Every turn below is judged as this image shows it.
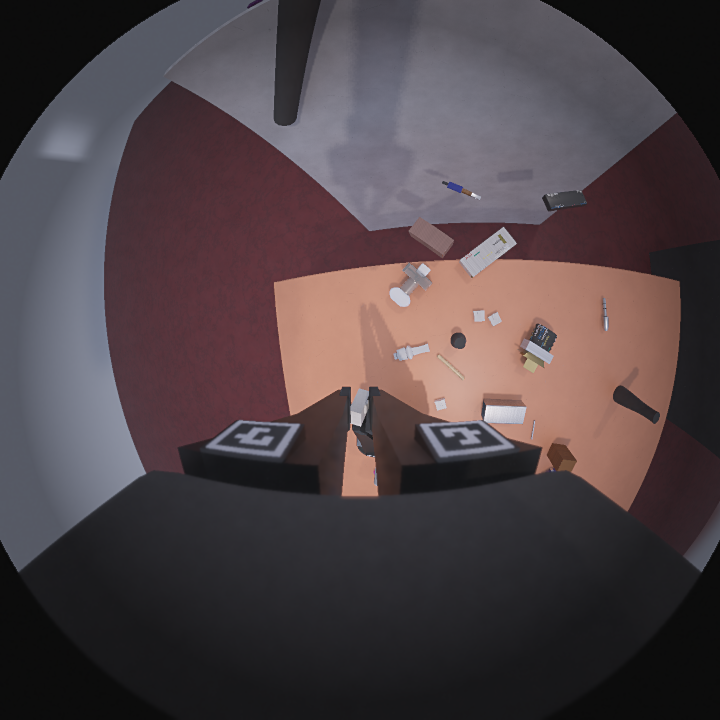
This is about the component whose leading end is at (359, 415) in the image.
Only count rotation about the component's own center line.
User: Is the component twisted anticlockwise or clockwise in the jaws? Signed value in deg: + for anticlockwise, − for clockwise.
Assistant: -20
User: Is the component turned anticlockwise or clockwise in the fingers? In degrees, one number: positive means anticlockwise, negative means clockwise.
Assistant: -20
